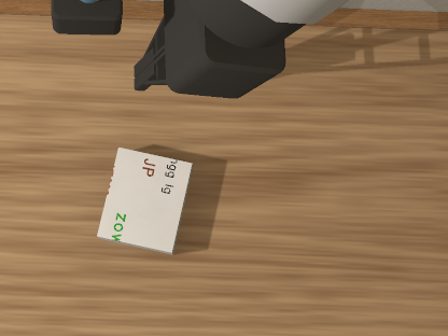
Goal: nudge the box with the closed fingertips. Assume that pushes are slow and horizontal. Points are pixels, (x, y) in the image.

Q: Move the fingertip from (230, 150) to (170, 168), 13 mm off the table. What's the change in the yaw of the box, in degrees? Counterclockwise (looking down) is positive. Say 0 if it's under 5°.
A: 14
